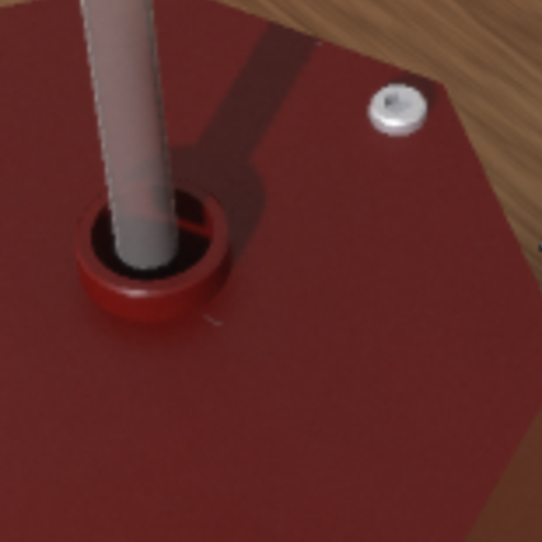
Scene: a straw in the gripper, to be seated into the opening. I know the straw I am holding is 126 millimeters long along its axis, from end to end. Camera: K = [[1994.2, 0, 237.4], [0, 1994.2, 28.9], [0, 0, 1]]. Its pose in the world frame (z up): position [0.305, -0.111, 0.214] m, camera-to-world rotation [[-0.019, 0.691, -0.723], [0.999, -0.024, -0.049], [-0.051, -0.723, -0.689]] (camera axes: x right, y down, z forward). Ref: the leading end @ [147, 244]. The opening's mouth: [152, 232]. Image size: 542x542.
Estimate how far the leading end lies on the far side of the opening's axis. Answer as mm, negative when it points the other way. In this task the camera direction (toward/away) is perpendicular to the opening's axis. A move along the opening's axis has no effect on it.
-1.8

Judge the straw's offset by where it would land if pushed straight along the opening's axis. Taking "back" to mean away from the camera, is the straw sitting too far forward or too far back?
too far forward

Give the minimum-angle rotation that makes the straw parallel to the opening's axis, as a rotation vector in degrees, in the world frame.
[0, 0, 0]

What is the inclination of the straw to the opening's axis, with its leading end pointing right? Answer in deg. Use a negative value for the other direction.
0

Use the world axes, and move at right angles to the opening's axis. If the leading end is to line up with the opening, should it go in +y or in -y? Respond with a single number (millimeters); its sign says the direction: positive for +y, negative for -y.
0.4

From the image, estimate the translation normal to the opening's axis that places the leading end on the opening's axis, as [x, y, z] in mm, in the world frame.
[-1.9, 0.4, 0.0]

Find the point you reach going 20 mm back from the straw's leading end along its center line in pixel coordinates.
[131, 122]

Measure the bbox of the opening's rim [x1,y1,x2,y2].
[90, 186, 213, 280]

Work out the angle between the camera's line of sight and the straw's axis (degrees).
41

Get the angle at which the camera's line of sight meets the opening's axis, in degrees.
41

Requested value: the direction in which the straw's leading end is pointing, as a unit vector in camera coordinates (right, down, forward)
[0.05, 0.72, 0.69]

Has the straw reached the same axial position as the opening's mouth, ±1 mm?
Yes

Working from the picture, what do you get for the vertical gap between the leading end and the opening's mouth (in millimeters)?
0.2

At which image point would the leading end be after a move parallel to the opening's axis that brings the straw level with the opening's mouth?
[147, 245]

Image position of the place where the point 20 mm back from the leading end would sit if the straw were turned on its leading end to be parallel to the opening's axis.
[132, 122]
